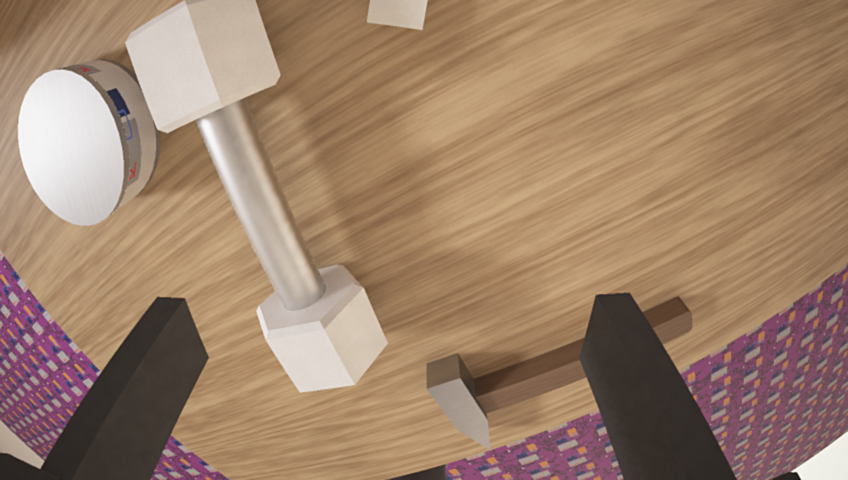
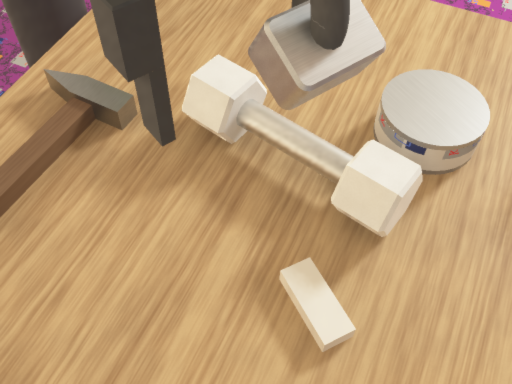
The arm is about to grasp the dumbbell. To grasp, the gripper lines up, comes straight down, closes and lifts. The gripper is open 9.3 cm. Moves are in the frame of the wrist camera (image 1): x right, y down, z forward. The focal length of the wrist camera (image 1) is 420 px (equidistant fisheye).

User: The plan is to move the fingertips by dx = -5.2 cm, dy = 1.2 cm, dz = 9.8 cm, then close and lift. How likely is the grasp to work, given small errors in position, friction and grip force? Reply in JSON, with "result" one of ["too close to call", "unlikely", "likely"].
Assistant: {"result": "unlikely"}
